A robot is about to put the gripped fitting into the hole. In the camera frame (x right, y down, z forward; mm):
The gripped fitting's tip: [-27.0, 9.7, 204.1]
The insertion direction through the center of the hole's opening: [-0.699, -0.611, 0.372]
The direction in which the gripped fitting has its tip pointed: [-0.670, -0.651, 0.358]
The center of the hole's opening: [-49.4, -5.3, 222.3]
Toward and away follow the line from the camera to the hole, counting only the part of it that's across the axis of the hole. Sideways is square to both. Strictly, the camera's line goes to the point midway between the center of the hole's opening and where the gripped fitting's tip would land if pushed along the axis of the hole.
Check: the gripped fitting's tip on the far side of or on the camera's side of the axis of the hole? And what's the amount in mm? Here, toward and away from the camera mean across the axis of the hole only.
Camera's side, 7.3 mm

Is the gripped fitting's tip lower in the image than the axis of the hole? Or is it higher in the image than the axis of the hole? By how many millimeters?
Higher, 2.5 mm

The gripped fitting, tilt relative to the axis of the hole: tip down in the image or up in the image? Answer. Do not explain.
Up
